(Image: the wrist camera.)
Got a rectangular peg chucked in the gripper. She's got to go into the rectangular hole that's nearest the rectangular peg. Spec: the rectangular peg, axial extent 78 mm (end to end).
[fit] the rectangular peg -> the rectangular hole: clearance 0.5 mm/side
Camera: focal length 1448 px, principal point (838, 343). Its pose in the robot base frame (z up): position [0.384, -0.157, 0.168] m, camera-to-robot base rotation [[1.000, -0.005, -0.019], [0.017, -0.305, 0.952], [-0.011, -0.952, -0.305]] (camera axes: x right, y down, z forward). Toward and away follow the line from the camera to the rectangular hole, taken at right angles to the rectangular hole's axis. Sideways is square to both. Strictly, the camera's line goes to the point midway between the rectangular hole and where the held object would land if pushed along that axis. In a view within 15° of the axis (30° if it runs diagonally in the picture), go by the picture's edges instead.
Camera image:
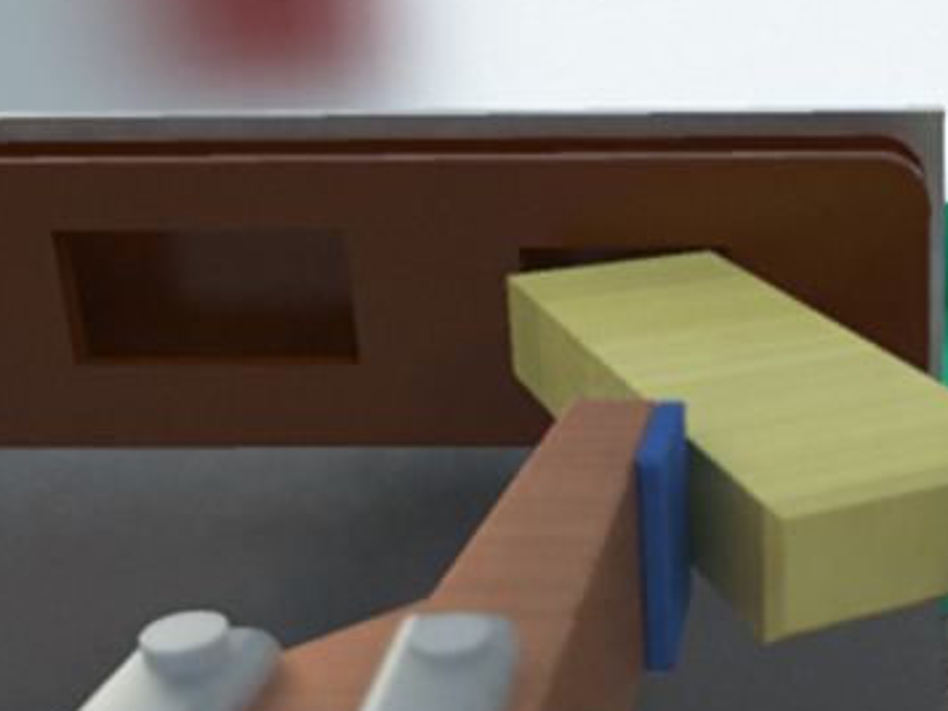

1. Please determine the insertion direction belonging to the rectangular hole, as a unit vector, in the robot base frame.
[0.00, 1.00, 0.00]
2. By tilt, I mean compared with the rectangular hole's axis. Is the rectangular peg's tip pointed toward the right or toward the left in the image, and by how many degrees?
Toward the left, 24°
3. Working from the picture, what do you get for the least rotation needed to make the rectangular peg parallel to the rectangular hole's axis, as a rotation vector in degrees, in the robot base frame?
[0, 0, -28]
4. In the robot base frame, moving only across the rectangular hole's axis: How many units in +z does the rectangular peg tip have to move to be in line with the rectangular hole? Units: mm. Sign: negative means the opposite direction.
-0.1
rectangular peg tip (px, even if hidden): (611, 308)
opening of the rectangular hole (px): (627, 296)
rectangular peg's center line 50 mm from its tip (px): (774, 435)
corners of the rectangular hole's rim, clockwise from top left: (518, 247), (729, 246), (733, 344), (526, 345)
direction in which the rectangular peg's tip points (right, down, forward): [-0.46, -0.27, 0.85]
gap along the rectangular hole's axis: 6.0 mm
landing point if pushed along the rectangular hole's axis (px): (618, 295)
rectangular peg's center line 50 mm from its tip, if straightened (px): (524, 455)
